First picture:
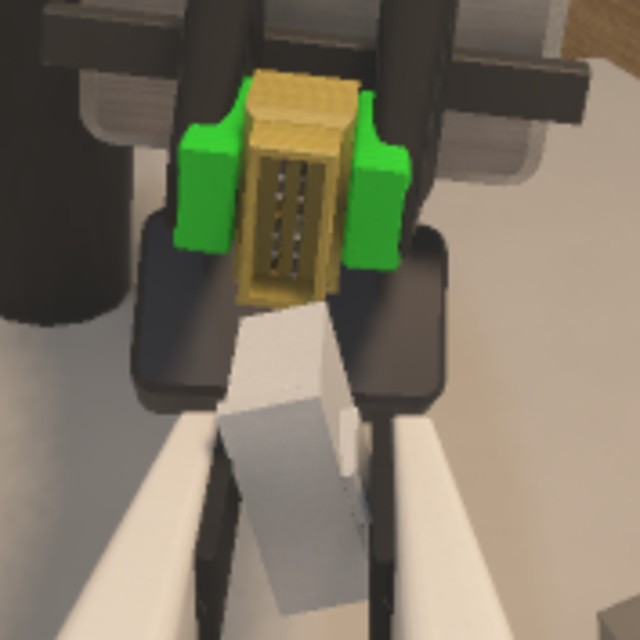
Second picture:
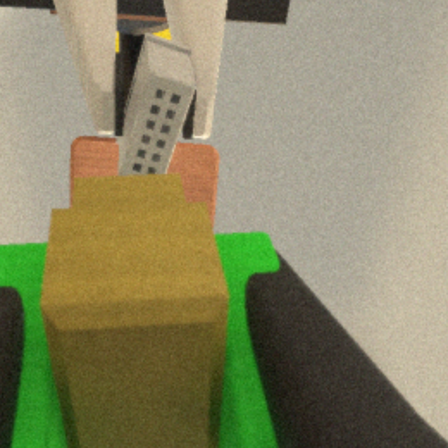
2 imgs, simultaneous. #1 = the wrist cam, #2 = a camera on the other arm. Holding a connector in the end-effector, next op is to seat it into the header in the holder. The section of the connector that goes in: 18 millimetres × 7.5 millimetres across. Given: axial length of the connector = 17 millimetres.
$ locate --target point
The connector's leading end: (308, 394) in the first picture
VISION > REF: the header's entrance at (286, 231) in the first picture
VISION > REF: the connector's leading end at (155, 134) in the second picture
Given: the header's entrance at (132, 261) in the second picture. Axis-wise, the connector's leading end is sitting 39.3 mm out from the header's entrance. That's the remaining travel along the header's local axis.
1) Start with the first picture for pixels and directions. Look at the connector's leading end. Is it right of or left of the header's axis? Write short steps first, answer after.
Leading end at (308, 394), header at (286, 231)
Gap along the axis ≈ 39.3 mm
Pushed straight in, it lands at (329, 217)
Its miss has a component of 40.6 px right
Scale that way ≈ 8.53 px/mm
Offset = 40.6 / 8.53 = 4.8 mm
Answer: Right

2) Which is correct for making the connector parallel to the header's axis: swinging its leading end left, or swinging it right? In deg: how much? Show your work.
Leading end at (308, 394)
10 mm back along its center line: (303, 459)
If it were straight, that would be at (300, 459)
The difference has a component of 2.5 px right
At about 12.11 px/mm, that's 2.5 / 12.11 = 0.2 mm
Its rear end leans asin(0.2 / 10) = 1° that way, so its leading end points left
Answer: Right, 1 degree

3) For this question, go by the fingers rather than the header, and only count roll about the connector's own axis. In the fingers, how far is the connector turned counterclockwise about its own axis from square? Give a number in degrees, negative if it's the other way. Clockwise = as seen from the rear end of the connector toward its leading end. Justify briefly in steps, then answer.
Across its leading end, its midline runs from (268, 403) to (349, 386)
Square in the fingers, that would run from (266, 394) to (350, 395)
So it's rolled about 14° counterclockwise
Answer: +14

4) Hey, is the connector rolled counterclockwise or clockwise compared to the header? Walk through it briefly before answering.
Across its leading end, its midline runs from (268, 403) to (349, 386)
Matched to the header, that would run from (266, 391) to (350, 398)
So it's rolled about 19° counterclockwise
Answer: Counterclockwise

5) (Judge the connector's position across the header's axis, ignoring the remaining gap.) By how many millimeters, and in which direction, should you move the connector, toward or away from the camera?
2.6 mm away from the camera

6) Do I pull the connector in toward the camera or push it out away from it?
Push it out away from the camera, 2.6 mm.

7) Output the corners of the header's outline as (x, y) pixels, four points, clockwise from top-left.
(259, 155), (326, 163), (312, 303), (248, 297)

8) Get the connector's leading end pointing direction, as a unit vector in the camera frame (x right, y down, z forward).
[-0.02, -0.42, 0.91]

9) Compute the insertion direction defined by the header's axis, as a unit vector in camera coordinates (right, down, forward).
[0.00, -0.41, 0.91]

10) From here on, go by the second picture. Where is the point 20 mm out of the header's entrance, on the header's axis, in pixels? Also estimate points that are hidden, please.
(127, 177)

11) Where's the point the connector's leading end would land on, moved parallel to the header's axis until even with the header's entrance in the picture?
(176, 276)
